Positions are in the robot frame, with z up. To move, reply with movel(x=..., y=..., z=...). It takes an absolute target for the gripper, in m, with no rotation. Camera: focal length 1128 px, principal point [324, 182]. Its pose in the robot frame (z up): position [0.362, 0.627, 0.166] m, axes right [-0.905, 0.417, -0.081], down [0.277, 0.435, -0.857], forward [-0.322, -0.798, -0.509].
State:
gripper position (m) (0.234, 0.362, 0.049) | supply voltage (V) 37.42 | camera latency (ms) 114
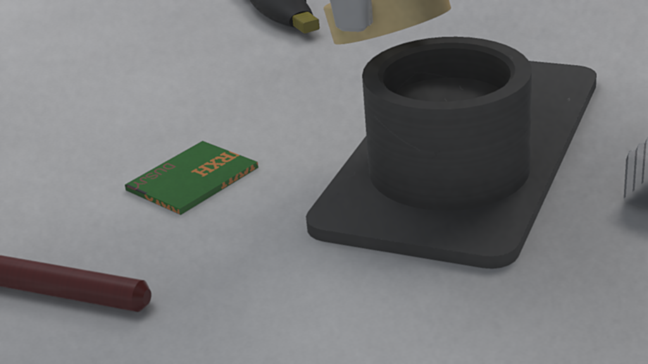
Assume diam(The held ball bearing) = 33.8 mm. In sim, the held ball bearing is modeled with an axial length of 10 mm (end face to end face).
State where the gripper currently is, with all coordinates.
(0.234, 0.362, 0.049)

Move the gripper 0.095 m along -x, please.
movel(x=0.139, y=0.362, z=0.049)

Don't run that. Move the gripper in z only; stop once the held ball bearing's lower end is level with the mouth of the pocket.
movel(x=0.234, y=0.362, z=0.041)
